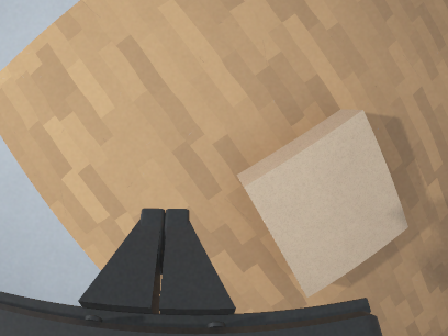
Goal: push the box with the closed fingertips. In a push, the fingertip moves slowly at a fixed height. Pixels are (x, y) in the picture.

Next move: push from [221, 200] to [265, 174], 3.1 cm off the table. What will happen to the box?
It slides, and turns clockwise by about 15° (seen from above).
